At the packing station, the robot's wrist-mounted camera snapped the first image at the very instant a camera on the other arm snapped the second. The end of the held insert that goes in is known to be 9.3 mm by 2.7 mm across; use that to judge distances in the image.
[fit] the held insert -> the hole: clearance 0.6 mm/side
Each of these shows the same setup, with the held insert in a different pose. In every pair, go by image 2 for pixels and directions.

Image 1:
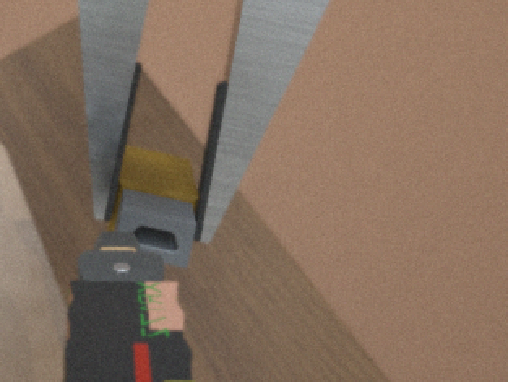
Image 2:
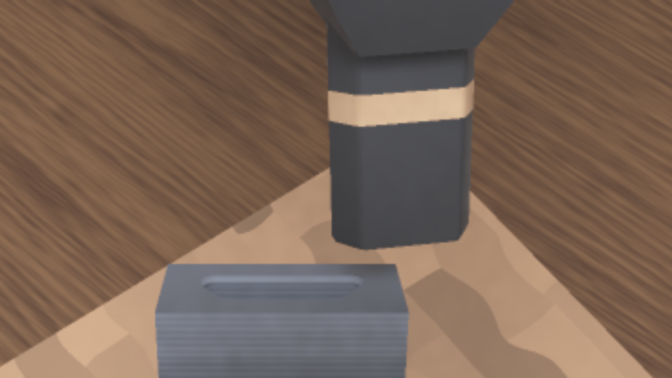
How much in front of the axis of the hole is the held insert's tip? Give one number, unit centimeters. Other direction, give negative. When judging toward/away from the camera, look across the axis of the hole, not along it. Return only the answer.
-0.07
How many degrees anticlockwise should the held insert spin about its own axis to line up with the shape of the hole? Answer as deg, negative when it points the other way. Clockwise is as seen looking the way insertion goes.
-10
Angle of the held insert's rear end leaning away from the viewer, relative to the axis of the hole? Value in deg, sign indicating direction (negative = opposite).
0
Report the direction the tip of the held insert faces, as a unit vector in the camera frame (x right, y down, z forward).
[0.04, 0.88, 0.47]
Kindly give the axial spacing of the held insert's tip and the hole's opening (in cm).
0.31 cm

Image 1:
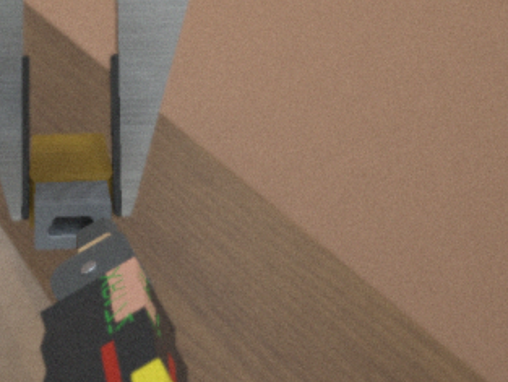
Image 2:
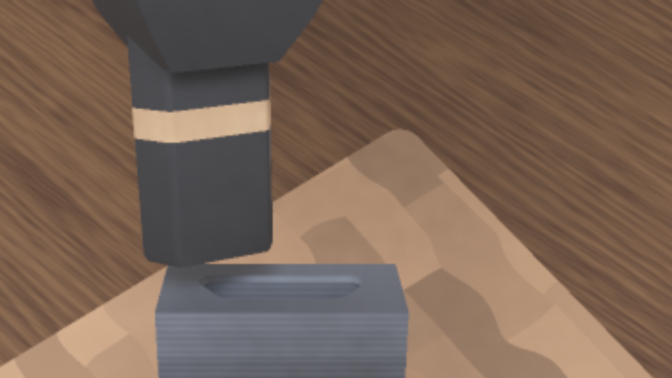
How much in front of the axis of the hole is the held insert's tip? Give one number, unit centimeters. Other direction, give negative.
0.02
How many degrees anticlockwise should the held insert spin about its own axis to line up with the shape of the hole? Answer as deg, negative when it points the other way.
-28
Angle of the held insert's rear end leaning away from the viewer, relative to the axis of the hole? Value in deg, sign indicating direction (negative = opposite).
0
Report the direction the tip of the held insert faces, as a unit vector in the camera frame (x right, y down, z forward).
[0.02, 0.88, 0.47]
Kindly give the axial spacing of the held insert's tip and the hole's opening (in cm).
0.24 cm

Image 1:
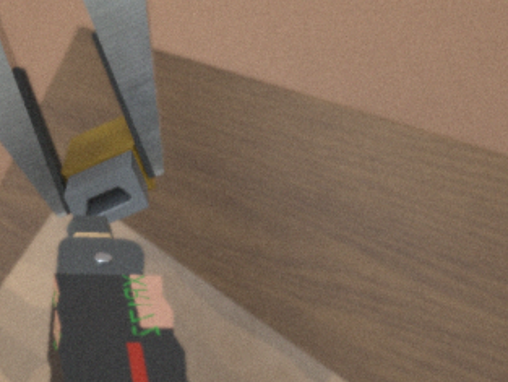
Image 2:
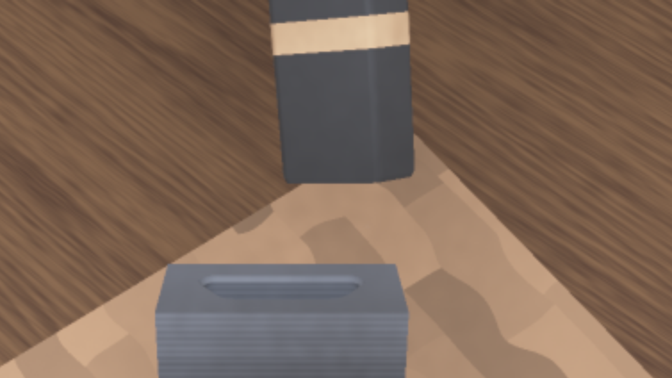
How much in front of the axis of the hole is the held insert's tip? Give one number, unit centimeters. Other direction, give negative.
-0.02
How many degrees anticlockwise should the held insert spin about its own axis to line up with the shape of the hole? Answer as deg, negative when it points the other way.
29
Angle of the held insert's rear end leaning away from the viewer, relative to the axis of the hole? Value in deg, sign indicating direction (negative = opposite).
7
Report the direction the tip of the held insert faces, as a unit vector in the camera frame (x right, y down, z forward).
[0.09, 0.93, 0.36]
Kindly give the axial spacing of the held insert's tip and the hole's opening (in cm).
0.71 cm

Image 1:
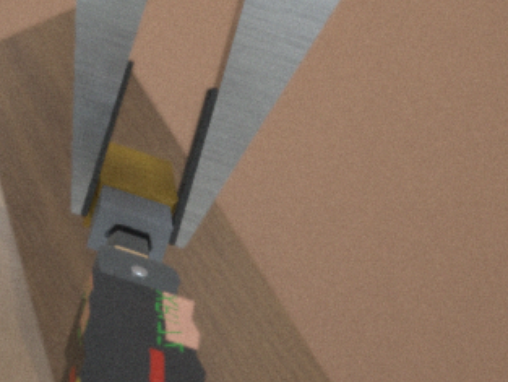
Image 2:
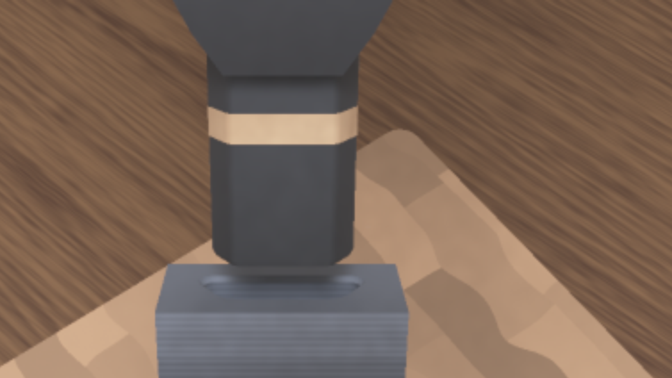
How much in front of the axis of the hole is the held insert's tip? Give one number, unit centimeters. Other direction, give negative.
0.01
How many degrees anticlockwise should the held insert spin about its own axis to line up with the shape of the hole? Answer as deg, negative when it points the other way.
0
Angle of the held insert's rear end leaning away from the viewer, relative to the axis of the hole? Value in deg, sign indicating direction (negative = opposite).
0
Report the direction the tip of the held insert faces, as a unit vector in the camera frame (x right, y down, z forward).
[0.00, 0.88, 0.47]
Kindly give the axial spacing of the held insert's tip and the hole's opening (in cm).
0.19 cm
